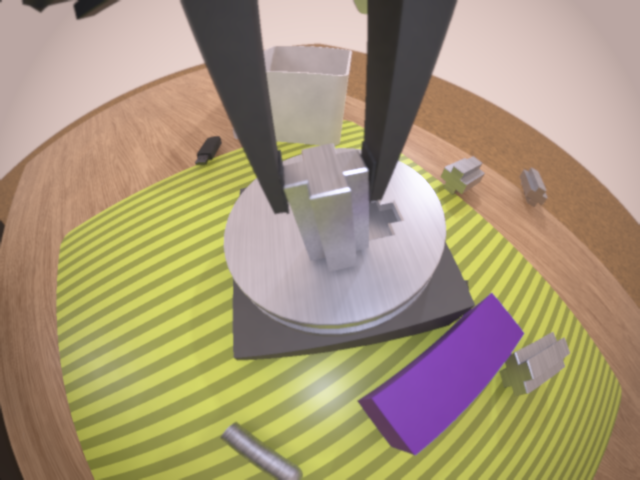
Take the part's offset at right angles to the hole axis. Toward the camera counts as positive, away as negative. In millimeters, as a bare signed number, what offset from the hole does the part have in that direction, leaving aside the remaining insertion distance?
19.7
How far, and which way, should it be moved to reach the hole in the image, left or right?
17.8 mm right
